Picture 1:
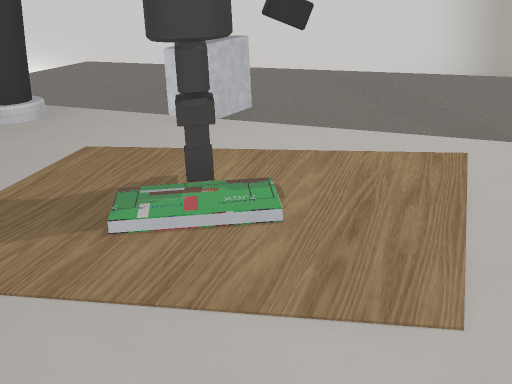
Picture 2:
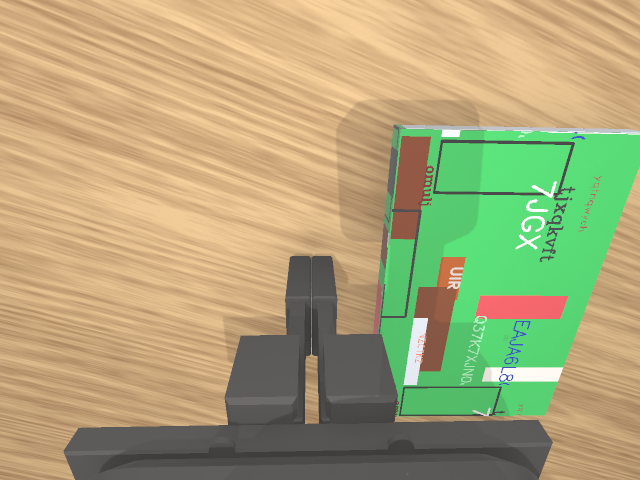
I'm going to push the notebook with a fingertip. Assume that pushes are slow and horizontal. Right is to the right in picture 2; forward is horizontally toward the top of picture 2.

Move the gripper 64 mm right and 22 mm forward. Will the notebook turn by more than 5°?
Yes
